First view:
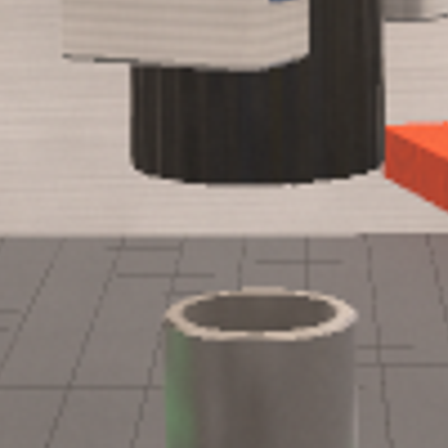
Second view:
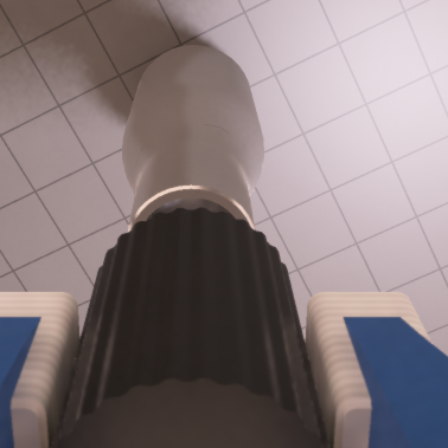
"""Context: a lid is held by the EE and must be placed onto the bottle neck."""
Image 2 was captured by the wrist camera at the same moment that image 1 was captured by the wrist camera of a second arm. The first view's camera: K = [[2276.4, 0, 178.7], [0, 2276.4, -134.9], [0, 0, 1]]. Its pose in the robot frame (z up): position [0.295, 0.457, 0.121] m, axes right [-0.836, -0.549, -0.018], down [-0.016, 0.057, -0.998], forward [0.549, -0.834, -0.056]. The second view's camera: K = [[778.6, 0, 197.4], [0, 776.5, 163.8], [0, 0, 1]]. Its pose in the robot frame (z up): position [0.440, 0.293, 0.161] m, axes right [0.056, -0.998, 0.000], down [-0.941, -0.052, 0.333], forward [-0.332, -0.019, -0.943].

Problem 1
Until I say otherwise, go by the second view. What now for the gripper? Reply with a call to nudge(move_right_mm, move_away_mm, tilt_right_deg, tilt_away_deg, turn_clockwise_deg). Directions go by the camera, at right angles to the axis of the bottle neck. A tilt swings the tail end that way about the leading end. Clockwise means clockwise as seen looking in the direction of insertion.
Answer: nudge(-0.3, 0.0, 0, 0, 0)
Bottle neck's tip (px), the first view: (259, 311)
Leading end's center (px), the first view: (258, 161)
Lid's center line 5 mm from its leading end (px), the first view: (257, 103)
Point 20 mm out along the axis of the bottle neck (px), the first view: (255, 81)
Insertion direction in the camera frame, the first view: [0.02, 1.00, 0.06]
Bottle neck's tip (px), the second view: (191, 247)
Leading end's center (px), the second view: (193, 298)
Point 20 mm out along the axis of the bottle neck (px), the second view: (189, 331)
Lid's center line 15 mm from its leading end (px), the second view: (192, 377)
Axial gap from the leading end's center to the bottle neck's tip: 13.1 mm
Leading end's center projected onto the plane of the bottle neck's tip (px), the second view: (193, 247)
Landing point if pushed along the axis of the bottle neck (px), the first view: (260, 311)

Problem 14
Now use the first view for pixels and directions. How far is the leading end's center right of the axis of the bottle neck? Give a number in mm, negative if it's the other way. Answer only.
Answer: 0.1
